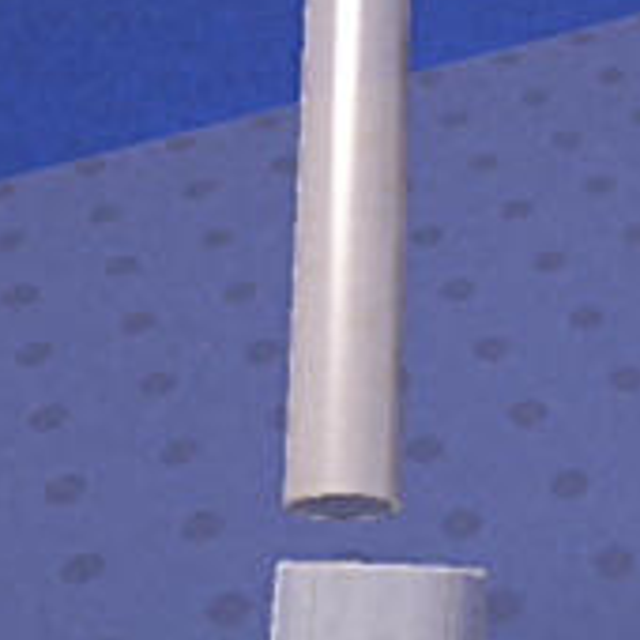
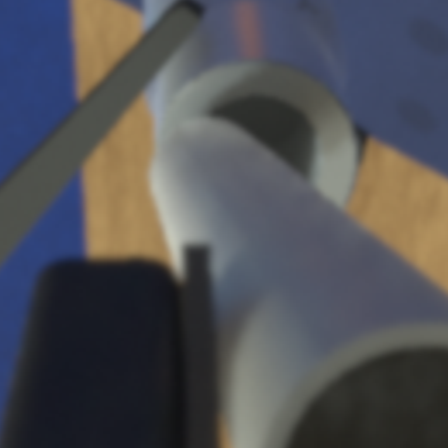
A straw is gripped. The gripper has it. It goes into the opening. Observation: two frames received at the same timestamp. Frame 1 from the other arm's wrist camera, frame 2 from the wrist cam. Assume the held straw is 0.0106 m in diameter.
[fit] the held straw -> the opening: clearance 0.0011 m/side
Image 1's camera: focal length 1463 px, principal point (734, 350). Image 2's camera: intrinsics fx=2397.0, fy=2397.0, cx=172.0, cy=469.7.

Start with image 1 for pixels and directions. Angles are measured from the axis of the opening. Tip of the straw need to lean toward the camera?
No

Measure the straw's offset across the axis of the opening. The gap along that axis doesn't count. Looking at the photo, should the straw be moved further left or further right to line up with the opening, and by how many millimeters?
Further right, 4.2 mm

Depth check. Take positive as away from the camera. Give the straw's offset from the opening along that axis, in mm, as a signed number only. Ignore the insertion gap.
-2.2

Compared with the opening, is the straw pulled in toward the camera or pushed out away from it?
Pulled in

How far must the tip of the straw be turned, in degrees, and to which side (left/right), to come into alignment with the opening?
2.8 degrees, left

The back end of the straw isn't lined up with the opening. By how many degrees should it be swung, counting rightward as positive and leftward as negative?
+2.8°
